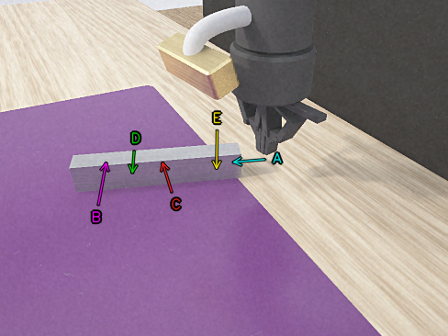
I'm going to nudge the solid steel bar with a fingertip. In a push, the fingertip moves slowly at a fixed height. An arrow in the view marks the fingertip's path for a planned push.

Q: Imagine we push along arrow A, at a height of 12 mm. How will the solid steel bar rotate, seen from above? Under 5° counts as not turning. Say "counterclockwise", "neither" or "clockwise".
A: neither
